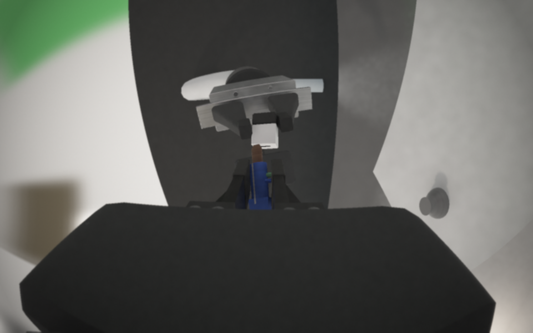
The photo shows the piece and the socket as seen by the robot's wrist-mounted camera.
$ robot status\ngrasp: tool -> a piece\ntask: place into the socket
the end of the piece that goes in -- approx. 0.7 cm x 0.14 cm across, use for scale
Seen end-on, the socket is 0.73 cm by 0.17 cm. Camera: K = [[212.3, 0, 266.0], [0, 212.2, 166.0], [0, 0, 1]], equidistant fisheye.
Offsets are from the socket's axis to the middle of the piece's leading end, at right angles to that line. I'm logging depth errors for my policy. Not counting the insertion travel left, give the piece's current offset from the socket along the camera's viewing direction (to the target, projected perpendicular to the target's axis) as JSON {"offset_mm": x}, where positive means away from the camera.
{"offset_mm": -10}

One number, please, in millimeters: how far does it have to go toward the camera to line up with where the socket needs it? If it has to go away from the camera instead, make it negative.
-10 mm

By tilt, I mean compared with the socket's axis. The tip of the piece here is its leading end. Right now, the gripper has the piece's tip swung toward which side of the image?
Left

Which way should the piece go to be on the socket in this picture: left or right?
right

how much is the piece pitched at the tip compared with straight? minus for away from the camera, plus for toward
-5°
